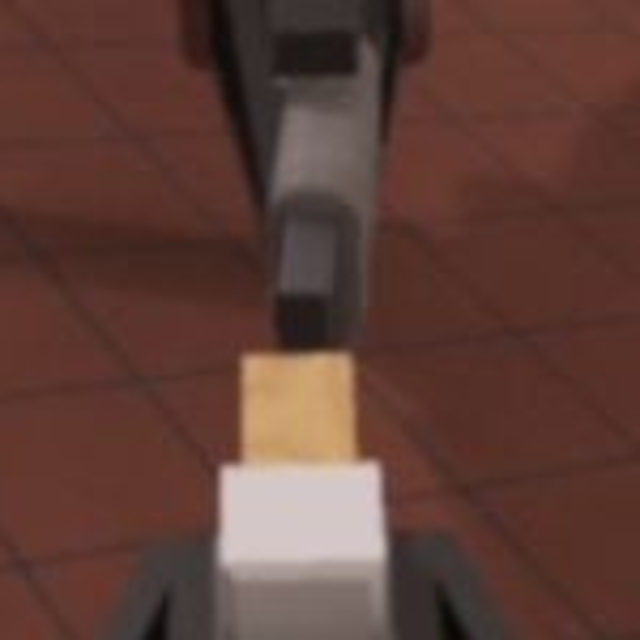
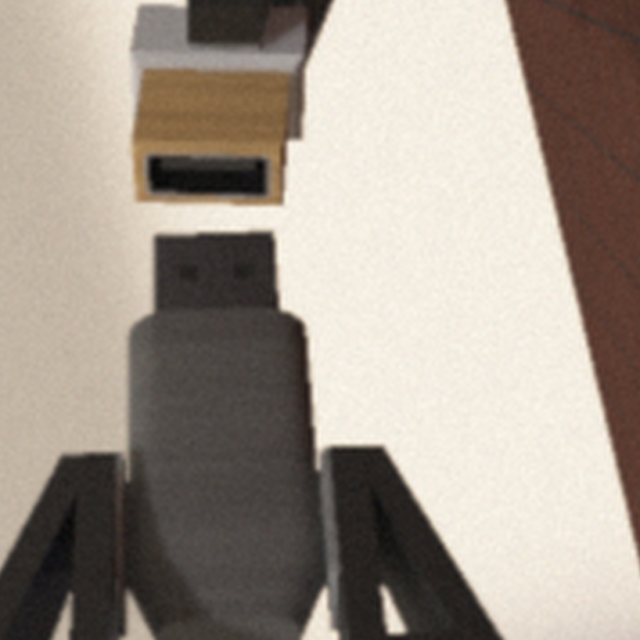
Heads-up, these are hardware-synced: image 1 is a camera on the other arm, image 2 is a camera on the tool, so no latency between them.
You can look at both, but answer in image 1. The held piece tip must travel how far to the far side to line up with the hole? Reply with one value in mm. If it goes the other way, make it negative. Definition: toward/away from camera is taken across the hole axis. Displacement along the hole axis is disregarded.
-1.4
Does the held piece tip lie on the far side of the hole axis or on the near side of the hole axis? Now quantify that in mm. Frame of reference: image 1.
1.4 mm to the far side
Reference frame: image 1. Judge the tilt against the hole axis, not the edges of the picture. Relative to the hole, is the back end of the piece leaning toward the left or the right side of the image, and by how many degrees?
Toward the right side, 5 degrees
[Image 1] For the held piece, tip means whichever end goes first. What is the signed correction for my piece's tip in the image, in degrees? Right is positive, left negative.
5°
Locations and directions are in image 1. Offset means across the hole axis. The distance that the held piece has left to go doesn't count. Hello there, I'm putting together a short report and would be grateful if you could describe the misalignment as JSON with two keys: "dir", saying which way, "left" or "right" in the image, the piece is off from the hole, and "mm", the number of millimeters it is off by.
{"dir": "right", "mm": 0.7}
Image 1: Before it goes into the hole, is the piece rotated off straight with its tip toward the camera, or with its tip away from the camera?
It's rotated with its tip toward the camera.
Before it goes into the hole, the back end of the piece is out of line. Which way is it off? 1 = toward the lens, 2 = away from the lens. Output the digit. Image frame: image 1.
2
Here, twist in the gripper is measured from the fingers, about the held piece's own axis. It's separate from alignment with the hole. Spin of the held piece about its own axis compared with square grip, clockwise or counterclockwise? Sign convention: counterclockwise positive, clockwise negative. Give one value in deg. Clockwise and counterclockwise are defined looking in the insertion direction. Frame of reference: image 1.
0
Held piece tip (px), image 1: [305, 353]
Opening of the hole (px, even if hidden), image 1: [299, 426]
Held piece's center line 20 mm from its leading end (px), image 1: [322, 222]
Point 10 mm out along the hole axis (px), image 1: [296, 343]
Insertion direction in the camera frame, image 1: [0.02, 0.69, -0.72]
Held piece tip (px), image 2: [214, 246]
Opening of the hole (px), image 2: [208, 175]
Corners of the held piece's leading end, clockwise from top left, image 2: [152, 231], [275, 227], [275, 260], [154, 264]
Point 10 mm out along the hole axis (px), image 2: [200, 238]
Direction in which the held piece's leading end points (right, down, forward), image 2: [-0.03, -0.76, 0.64]
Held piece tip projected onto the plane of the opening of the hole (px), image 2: [221, 181]
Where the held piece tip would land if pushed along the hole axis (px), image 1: [308, 439]
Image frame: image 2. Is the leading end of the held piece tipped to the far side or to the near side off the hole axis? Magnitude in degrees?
5° to the near side
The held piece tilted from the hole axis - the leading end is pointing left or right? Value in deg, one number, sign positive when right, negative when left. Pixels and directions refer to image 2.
-6
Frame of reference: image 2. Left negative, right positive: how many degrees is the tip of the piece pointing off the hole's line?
-6°
